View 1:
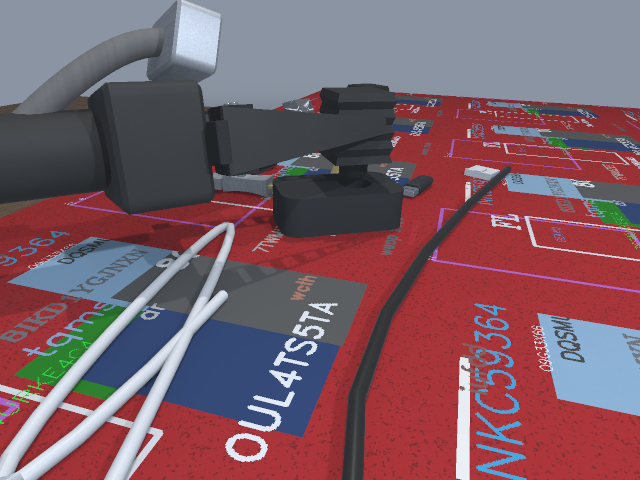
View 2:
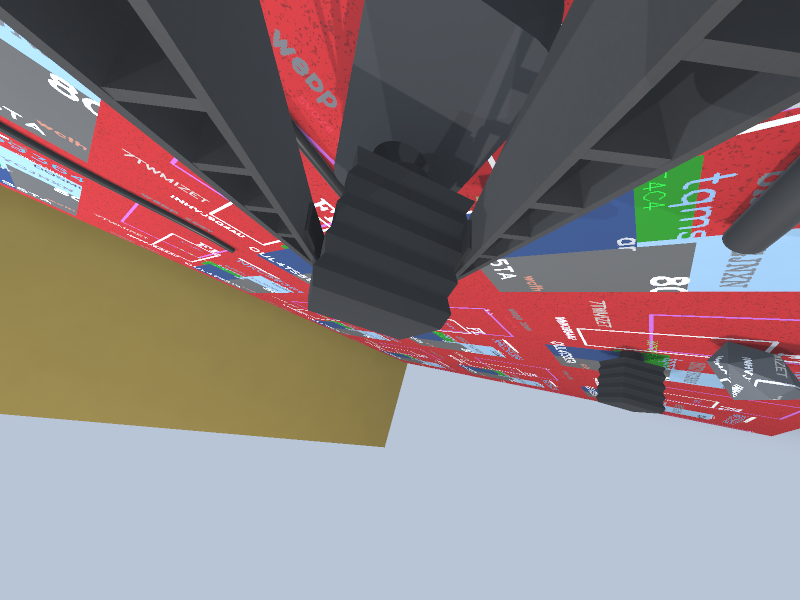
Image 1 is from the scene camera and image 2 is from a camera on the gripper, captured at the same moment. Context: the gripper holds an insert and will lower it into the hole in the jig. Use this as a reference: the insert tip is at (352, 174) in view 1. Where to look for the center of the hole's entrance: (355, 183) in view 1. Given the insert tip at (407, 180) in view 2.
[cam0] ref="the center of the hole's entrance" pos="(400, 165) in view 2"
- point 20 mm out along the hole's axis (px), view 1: (357, 154)
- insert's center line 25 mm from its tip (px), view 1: (354, 138)
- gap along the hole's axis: 0.005 m
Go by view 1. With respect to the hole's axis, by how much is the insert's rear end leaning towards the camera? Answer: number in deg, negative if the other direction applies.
-1
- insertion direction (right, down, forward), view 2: [0.27, -0.92, 0.29]
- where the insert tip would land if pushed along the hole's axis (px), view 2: (410, 170)
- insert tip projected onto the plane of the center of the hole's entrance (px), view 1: (352, 181)
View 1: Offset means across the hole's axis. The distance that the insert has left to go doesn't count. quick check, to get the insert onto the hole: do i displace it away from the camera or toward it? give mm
toward the camera, 4 mm
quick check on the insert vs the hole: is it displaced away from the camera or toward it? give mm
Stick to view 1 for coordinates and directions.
away from the camera, 4 mm
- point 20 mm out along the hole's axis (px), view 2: (385, 208)
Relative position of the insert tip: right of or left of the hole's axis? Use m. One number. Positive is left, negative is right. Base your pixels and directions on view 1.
0.002
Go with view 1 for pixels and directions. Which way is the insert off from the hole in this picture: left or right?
left
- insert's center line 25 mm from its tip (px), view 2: (390, 236)
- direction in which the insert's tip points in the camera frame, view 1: [-0.02, 0.92, 0.40]
